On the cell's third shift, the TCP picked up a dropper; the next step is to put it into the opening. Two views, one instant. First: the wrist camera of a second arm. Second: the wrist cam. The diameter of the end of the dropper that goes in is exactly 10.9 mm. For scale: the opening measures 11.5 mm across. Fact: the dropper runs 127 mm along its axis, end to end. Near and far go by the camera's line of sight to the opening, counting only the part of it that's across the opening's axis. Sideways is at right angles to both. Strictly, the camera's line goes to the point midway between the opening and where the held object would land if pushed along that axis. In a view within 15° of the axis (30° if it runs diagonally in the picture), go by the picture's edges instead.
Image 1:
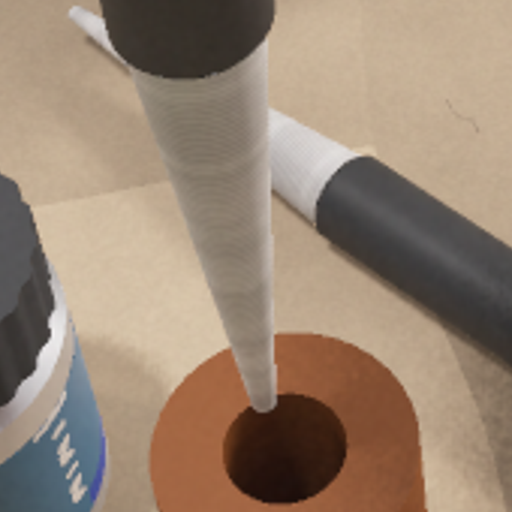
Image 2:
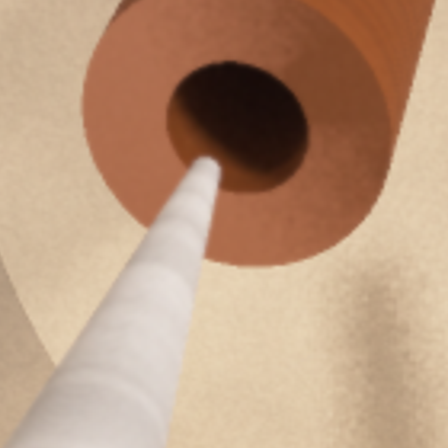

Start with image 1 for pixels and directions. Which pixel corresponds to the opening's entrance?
(284, 448)
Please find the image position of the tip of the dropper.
(263, 401)
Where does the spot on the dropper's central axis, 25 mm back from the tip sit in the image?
(232, 236)
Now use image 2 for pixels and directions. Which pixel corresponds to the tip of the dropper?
(205, 170)
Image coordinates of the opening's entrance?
(237, 128)
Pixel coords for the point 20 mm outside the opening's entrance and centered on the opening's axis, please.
(192, 242)
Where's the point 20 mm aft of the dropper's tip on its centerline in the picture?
(155, 292)
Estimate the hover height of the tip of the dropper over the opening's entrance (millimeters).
7.8
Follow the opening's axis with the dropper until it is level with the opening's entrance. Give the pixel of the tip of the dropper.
(223, 128)
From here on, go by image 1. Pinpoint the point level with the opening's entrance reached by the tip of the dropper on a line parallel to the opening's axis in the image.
(272, 447)
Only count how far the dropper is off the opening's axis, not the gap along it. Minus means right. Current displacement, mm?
1.1 mm
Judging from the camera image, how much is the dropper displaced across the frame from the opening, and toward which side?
1.1 mm toward the left
